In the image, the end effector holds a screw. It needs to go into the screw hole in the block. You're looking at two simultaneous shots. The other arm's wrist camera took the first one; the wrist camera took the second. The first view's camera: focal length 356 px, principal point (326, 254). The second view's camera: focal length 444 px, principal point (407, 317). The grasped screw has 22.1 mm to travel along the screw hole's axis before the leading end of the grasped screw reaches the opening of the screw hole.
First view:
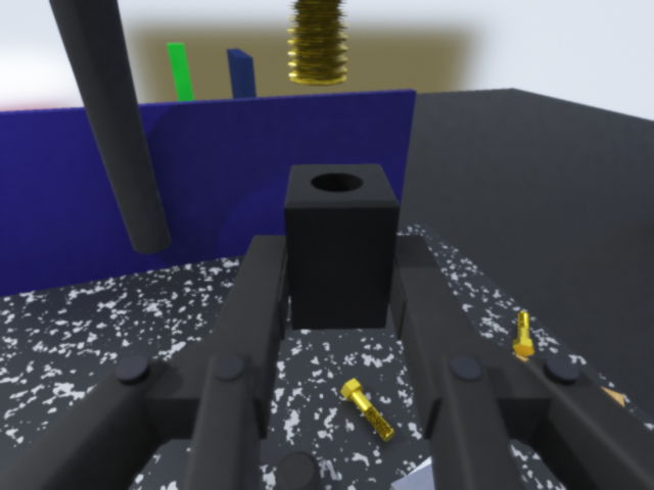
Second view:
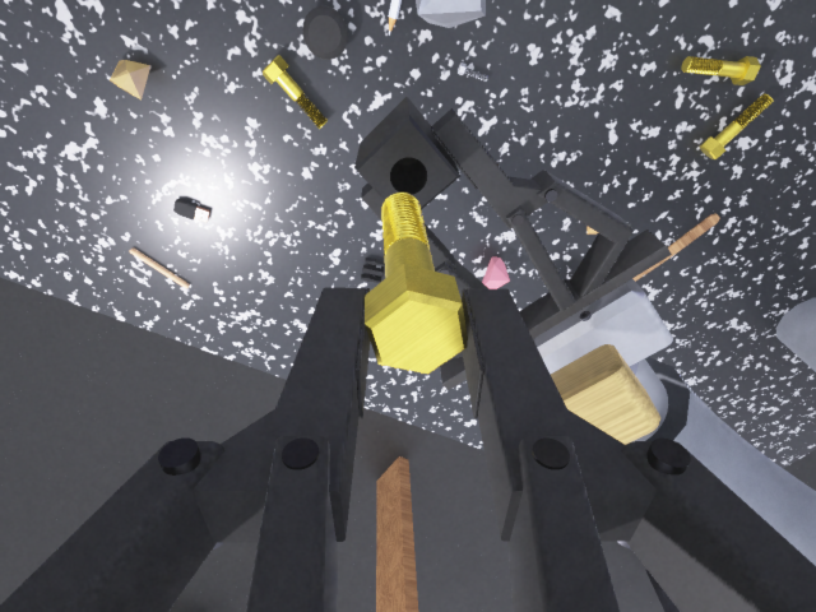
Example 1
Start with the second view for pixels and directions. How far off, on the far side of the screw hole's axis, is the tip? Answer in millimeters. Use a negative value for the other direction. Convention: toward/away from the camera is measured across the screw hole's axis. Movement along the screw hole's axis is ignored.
3.0

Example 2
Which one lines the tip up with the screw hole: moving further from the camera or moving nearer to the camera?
Nearer

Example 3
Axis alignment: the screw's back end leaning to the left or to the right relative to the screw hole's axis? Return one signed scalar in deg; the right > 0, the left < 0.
2

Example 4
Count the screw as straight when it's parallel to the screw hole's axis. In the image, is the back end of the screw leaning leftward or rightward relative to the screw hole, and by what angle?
Rightward, 2°

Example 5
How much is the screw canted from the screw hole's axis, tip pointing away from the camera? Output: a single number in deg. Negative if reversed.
-2

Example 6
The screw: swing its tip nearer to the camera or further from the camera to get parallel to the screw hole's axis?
Further

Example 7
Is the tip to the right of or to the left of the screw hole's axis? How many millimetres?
3.0 mm left

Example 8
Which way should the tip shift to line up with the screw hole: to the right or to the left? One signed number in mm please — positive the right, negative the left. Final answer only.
3.0
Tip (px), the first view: (318, 80)
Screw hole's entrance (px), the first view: (336, 182)
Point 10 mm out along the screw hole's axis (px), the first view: (337, 139)
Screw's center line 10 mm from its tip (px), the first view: (318, 22)
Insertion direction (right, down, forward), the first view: [0.00, 0.84, 0.54]
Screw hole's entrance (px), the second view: (408, 176)
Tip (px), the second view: (401, 210)
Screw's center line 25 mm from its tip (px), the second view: (406, 250)
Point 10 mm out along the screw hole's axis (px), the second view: (409, 186)
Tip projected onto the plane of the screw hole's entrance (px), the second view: (400, 185)
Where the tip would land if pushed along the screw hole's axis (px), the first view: (319, 182)

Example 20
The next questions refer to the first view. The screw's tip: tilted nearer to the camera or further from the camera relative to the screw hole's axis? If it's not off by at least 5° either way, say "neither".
neither

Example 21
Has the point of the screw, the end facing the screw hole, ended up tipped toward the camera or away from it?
Away from it
